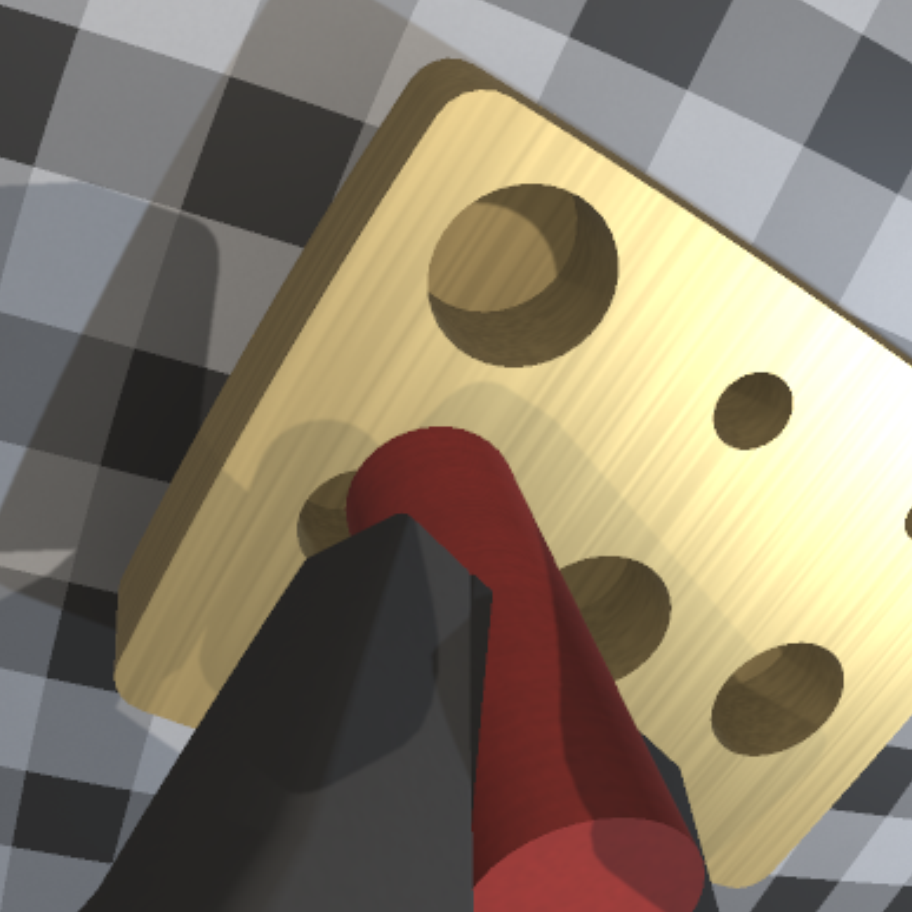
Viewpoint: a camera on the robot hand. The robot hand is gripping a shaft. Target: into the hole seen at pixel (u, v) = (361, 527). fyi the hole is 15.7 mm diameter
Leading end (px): (431, 503)
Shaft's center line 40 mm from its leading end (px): (560, 848)
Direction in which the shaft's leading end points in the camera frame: [-0.32, -0.54, 0.77]
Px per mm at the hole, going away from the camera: 7.1
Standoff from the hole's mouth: 36.7 mm
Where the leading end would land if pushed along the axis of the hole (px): (374, 336)
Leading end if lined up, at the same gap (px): (413, 725)
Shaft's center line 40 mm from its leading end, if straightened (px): (555, 843)
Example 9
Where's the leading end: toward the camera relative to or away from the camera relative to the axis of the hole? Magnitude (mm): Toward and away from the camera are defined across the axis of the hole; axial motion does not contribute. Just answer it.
Toward, 23.4 mm
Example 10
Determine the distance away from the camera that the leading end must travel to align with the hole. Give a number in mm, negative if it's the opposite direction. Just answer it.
23.4
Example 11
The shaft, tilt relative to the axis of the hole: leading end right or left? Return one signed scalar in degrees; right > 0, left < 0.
0
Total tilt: 1 degree
